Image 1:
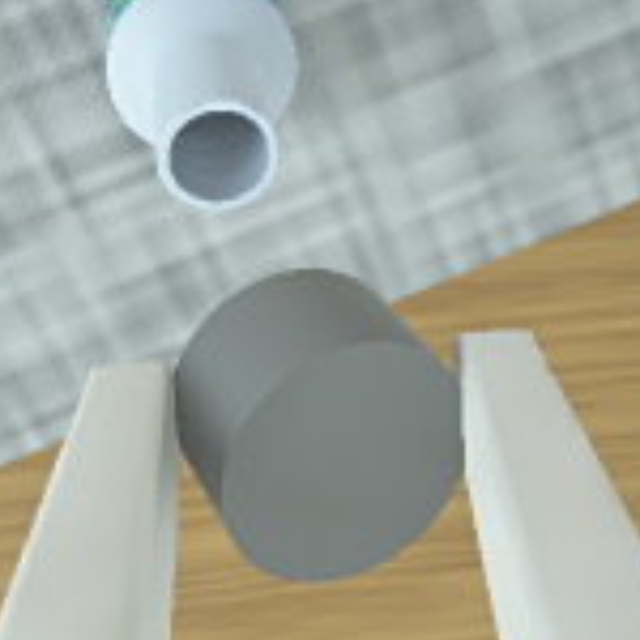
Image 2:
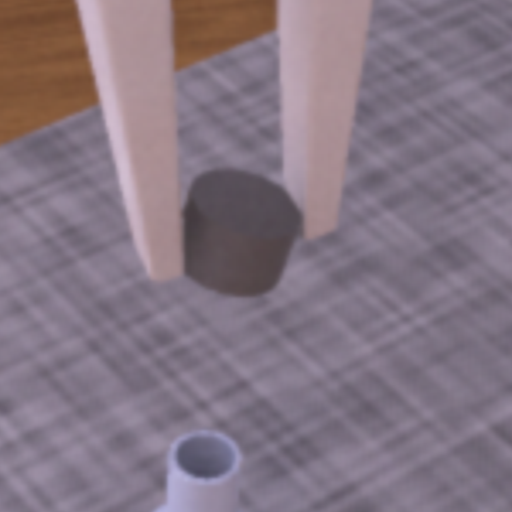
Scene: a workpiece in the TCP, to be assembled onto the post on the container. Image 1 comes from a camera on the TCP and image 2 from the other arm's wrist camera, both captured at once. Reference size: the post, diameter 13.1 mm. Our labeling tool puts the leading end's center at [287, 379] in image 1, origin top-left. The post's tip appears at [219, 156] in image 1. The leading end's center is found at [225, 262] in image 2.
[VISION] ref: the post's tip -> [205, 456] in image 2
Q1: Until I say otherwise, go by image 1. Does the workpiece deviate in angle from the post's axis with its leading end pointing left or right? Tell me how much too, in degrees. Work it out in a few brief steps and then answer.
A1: Leading end at [287, 379]
10 mm back along its center line: [339, 449]
If it were straight, that would be at [305, 461]
The difference has a component of 36.0 px right
At about 14.46 px/mm, that's 36.0 / 14.46 = 2.5 mm
Its tail end leans asin(2.5 / 10) = 14° that way, so its leading end points left
Answer: Left, 14°

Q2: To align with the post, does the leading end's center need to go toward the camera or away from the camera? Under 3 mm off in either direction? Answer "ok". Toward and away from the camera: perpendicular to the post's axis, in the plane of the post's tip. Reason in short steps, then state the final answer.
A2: Image 1: leading end at [287, 379], post at [219, 156]
Image 2: leading end at [225, 262], post at [205, 456]
Let g be the gap along the axis, d the offset away from image 1's camera, and s the offset to the right in image 1
s ≈ 2.1 mm
In image 1 it looks 17.6 mm out along the axis: 0.43 g + 0.9 d - 0.02 s = 17.6
In image 2 it looks 31.9 mm out along the axis: 0.67 g - 0.65 d + 0.35 s = 31.9
Solving: g = 44.8 mm, d = -1.8 mm
Answer: ok

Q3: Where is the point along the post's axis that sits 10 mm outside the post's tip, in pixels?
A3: [227, 199]

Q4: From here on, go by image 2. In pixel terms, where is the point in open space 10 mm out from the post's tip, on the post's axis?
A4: [208, 418]

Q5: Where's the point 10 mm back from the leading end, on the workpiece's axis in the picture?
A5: [242, 213]

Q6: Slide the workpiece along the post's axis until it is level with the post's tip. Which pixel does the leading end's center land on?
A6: [211, 446]

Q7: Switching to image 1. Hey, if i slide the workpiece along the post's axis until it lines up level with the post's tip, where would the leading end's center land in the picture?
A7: [236, 138]
